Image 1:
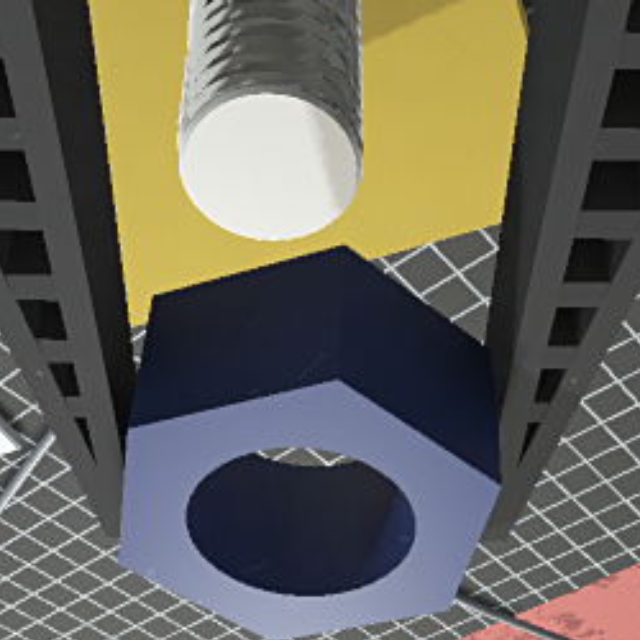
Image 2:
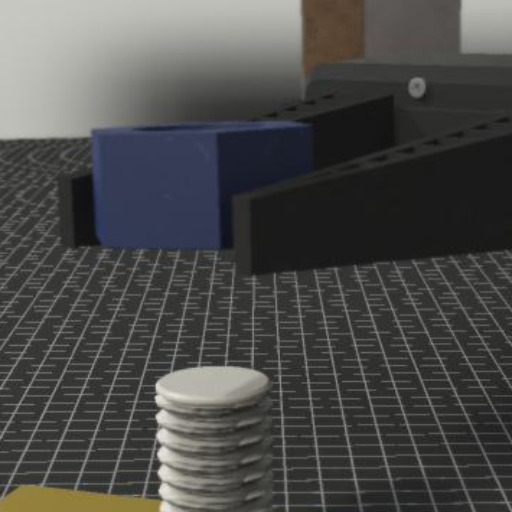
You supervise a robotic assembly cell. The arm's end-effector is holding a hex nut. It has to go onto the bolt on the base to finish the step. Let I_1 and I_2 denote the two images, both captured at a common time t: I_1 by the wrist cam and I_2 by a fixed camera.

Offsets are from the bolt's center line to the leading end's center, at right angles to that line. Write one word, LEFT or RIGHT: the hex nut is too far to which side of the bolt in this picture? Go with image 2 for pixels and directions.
LEFT

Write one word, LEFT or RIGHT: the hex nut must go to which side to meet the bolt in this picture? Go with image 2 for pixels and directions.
RIGHT

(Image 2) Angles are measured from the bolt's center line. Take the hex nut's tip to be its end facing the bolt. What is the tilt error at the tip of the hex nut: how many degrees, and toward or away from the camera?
3° toward the camera

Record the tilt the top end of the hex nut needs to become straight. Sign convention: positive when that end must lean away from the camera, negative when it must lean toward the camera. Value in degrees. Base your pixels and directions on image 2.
-3°

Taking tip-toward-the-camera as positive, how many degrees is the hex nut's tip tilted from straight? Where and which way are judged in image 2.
3 degrees

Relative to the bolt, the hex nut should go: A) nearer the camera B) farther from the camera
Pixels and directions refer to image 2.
B

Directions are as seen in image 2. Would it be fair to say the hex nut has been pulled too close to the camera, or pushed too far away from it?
pulled

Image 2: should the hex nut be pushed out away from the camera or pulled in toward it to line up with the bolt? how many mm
pushed out away from the camera, 9.1 mm
